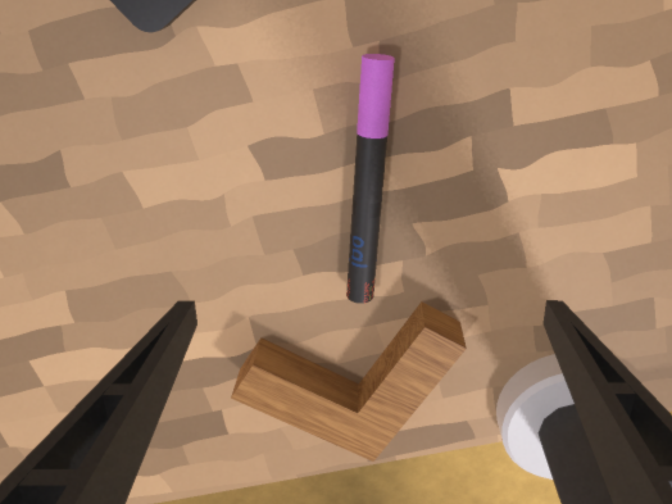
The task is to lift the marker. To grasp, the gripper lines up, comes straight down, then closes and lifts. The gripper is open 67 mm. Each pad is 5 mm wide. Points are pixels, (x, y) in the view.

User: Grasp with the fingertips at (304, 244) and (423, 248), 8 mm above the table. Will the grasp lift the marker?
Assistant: Yes
